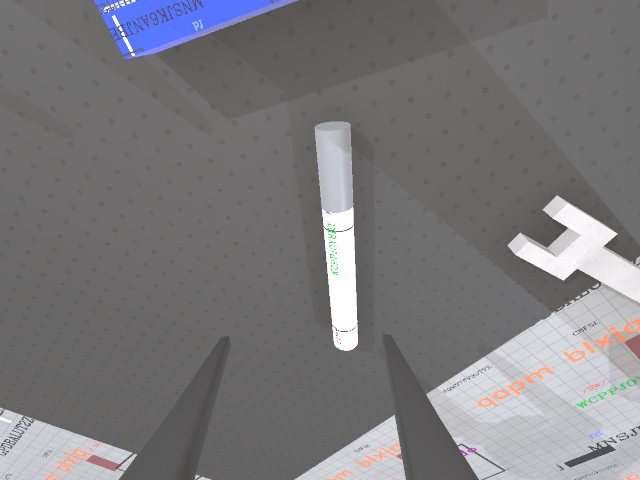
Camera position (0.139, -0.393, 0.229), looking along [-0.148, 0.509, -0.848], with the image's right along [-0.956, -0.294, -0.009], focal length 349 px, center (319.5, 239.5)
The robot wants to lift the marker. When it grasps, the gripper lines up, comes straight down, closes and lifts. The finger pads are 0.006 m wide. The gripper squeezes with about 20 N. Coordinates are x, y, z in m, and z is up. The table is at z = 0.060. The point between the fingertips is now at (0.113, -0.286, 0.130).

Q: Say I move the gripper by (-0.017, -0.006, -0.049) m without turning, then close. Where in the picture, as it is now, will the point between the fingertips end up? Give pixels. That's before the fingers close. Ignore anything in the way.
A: (343, 266)

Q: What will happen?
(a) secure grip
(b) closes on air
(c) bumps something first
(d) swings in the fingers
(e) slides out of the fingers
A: b

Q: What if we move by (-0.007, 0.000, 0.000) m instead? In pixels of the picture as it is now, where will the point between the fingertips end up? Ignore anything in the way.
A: (321, 343)

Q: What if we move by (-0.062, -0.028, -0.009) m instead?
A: (468, 309)

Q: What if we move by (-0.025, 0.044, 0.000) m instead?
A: (330, 411)

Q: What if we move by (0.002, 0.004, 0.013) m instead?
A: (295, 370)

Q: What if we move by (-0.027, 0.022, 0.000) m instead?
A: (350, 384)

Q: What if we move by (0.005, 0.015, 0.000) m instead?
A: (285, 360)

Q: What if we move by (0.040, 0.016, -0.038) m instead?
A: (225, 285)

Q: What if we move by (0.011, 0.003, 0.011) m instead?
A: (274, 360)
